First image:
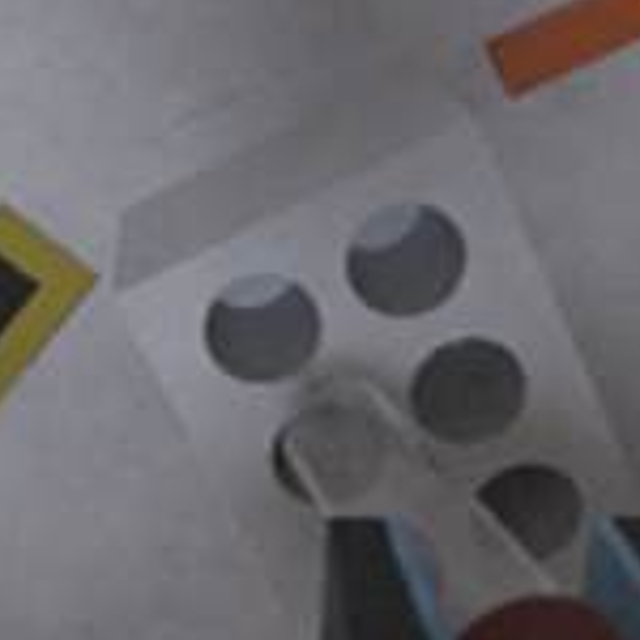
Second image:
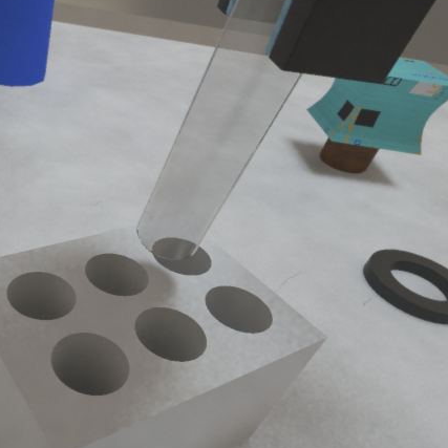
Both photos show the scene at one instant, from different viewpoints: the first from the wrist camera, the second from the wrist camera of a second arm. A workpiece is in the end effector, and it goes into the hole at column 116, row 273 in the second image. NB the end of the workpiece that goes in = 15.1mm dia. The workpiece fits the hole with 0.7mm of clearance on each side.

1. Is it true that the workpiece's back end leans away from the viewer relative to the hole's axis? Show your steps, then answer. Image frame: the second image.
Tip at [165, 239]
30 mm back along its center line: [222, 129]
If it were straight, that would be at [209, 117]
The difference has a component of 6.4 px toward the viewer
At about 1.86 px/mm, that's 6.4 / 1.86 = 3.4 mm
Its back end leans asin(3.4 / 30) = 7° that way, so its tip points away from the viewer
So: No
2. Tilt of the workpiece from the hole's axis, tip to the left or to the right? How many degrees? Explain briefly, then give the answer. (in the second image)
Tip at [165, 239]
30 mm back along its center line: [222, 129]
If it were straight, that would be at [209, 117]
The difference has a component of 15.8 px to the right
At about 5.26 px/mm, that's 15.8 / 5.26 = 3.0 mm
Its back end leans asin(3.0 / 30) = 6° that way, so its tip points to the left
So: Left, 6°
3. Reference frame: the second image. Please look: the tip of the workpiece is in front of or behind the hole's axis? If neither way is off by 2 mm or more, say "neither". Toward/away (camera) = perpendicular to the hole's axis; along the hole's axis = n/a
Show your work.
The second image: tip at [165, 239], hole at [116, 273]
The first image: tip at [336, 428], hole at [328, 456]
Let g be the gap along the axis, d the offset away from the second image's camera, and s the offset to the right in the second image
s ≈ 8.6 mm
In the second image it looks 11.2 mm out along the axis: 0.78 g + 0.62 d - 0.03 s = 11.2
In the first image it looks -3.2 mm out along the axis: 0.44 g - 0.53 d - 0.72 s = -3.2
Solving: g = 11.6 mm, d = 3.9 mm
So: Behind
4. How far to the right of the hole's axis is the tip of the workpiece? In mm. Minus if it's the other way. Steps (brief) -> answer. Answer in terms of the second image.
Tip at [165, 239], hole at [116, 273]
Gap along the axis ≈ 11.5 mm
Pushed straight in, it lands at [152, 275]
Its miss has a component of 34.4 px to the right
Scale that way ≈ 3.98 px/mm
Offset = 34.4 / 3.98 = 8.6 mm
So: 8.6
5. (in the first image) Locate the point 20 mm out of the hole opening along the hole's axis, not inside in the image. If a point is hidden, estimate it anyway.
[346, 521]
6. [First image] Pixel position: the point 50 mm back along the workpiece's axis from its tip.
[472, 608]
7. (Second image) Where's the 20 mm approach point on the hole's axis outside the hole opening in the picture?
[136, 206]
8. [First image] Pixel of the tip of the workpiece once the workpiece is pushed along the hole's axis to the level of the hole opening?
[326, 395]
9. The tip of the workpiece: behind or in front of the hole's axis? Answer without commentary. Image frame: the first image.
In front
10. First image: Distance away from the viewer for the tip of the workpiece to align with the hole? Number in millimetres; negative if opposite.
9.2
